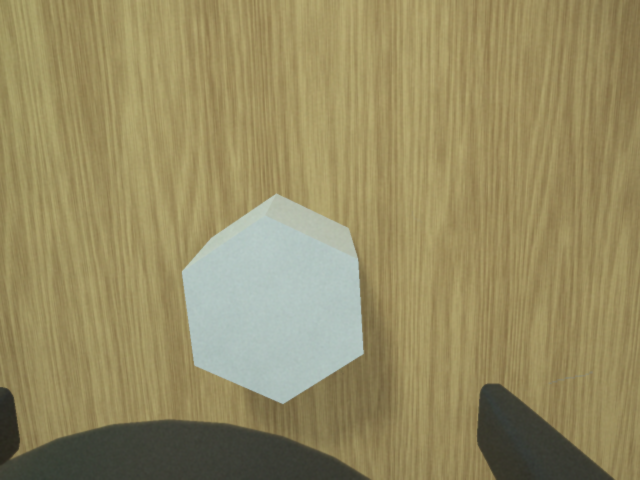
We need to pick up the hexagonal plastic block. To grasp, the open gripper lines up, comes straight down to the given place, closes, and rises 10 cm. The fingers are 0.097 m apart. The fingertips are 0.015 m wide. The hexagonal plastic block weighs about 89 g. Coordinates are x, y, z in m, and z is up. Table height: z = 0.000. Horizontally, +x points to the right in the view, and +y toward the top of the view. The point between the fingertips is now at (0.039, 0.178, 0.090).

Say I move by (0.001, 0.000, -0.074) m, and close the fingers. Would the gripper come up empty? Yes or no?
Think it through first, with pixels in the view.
Open fingertips: (137, 302) and (417, 300)
Their height above the table: 0.017 m
Way in: clear.
The fingers overlap it by 0.028 m from their tips.
Width at the pads: 0.051 m
Once gripped, the pads press on it head-on.
Weight: about 89 g
Center of mass: (279, 289), 0.006 m horizontally from the middle of where it's gripped
The pads can hold that.
Answer: No
